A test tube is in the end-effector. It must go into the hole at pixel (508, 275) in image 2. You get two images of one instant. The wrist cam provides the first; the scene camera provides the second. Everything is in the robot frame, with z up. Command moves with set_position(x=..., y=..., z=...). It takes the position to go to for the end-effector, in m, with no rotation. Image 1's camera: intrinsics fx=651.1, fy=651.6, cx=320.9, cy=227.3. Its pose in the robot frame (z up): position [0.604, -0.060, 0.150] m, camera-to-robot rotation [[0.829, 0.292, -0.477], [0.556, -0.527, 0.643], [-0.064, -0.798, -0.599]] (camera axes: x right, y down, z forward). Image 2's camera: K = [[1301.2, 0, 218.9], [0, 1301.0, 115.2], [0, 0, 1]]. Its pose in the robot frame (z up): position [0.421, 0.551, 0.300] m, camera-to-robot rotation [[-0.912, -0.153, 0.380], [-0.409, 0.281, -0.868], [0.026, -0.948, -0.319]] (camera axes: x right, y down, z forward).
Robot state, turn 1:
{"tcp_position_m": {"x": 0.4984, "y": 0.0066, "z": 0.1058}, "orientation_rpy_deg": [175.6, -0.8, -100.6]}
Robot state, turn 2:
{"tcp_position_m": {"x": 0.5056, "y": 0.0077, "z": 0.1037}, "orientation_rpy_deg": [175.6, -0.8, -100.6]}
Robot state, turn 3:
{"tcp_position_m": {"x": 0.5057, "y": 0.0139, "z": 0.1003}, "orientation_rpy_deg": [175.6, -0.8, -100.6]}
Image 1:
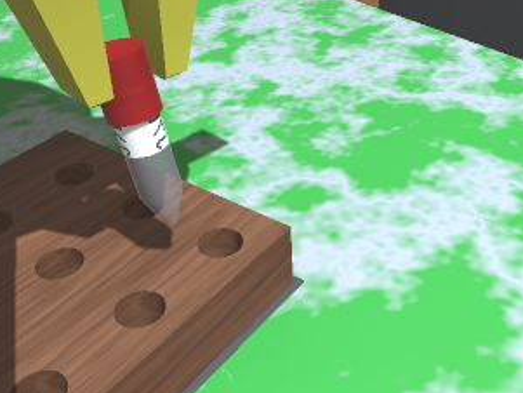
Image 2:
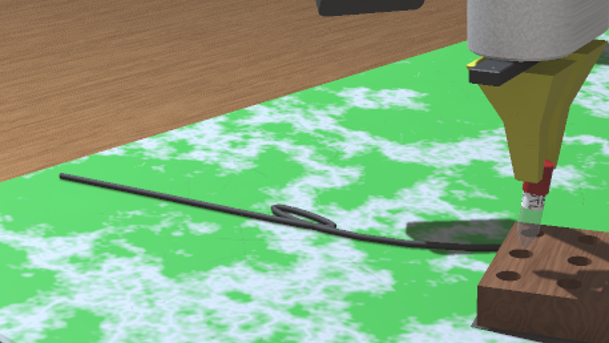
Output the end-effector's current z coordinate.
0.1003
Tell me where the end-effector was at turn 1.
{"x": 0.4984, "y": 0.0066, "z": 0.1058}
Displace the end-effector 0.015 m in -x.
set_position(x=0.4907, y=0.0139, z=0.1003)
